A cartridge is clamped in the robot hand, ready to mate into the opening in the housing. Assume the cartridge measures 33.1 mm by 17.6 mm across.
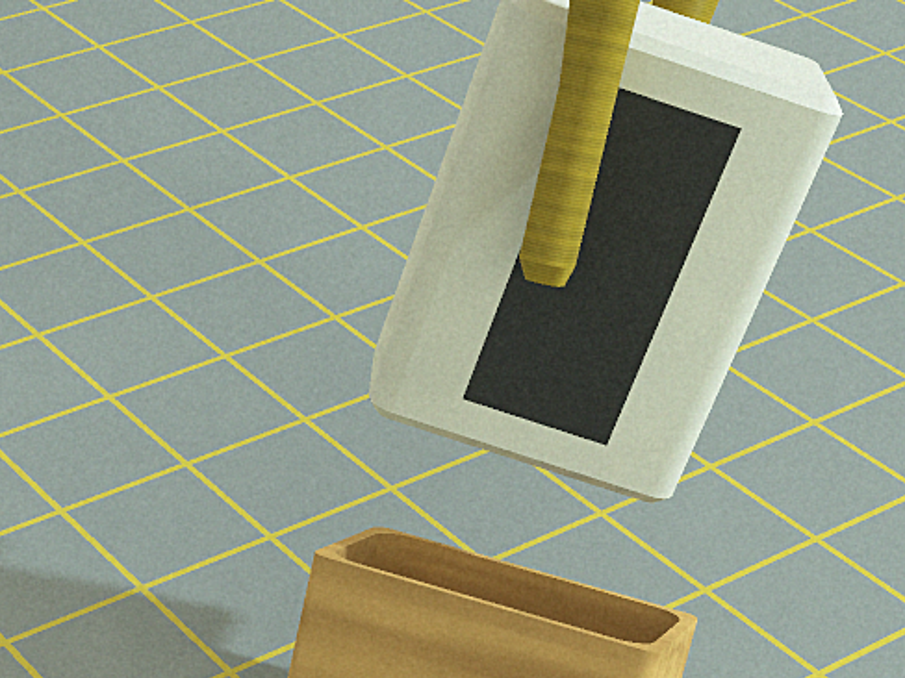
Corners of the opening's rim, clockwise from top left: [326, 554], [385, 529], [686, 615], [647, 647]

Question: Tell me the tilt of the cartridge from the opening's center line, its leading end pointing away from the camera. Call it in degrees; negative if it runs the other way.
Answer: 12.3

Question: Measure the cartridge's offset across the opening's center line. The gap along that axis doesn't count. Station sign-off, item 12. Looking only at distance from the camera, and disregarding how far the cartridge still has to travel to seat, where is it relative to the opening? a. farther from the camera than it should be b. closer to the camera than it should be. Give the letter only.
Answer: a

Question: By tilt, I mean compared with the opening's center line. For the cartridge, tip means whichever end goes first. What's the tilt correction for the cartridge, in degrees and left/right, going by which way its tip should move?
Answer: 8.0° right

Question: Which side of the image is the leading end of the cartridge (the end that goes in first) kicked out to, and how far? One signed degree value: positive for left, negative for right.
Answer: 8.0°
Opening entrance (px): [508, 585]
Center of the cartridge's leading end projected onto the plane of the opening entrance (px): [483, 568]

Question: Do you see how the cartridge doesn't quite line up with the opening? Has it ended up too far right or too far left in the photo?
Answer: It's ended up too far left.

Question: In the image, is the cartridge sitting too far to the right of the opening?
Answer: No
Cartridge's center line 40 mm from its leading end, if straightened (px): [608, 46]
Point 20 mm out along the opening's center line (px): [553, 400]
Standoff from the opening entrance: 15.2 mm
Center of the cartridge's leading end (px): [516, 431]
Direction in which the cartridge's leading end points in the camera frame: [-0.29, 0.82, 0.49]
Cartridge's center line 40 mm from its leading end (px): [661, 70]

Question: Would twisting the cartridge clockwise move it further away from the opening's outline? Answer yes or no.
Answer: No

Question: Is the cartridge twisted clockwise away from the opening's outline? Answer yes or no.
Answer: No

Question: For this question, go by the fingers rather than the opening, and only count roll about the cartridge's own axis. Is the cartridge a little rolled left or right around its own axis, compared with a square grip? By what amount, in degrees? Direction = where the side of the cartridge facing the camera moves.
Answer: Right, 21.4°
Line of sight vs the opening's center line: 77.4°
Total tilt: 14.6°
